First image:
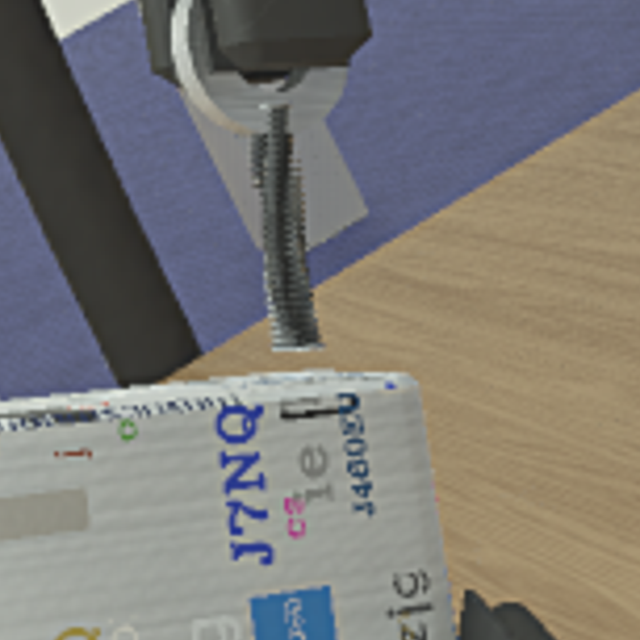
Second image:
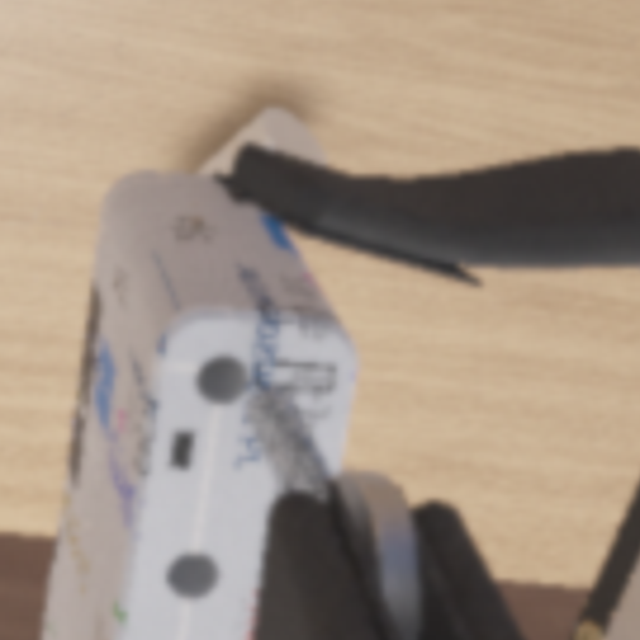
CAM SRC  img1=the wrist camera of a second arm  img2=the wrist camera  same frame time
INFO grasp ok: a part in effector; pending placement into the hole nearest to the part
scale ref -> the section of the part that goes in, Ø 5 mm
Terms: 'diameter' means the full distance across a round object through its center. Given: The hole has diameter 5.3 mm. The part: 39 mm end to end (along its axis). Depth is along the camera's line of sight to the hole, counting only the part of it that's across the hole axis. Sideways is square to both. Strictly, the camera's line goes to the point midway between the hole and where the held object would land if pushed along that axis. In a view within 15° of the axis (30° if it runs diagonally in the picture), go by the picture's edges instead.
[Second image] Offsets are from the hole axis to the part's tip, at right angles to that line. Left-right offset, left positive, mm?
-3.0 mm

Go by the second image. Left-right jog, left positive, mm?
3.0 mm

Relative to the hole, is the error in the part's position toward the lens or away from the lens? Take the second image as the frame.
Away from the lens
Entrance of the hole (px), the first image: (284, 377)
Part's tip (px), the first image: (298, 349)
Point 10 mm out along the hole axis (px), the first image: (270, 274)
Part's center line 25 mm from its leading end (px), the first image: (266, 91)
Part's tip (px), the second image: (270, 409)
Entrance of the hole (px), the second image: (222, 380)
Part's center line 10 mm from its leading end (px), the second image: (296, 463)
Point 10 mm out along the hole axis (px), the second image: (246, 433)
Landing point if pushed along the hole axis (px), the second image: (263, 395)
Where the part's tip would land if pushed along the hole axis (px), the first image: (302, 379)

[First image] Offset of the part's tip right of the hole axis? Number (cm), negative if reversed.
0.16

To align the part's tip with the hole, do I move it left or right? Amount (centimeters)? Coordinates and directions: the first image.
Left, 0.16 cm

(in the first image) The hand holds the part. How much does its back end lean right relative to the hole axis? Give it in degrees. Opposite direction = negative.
1
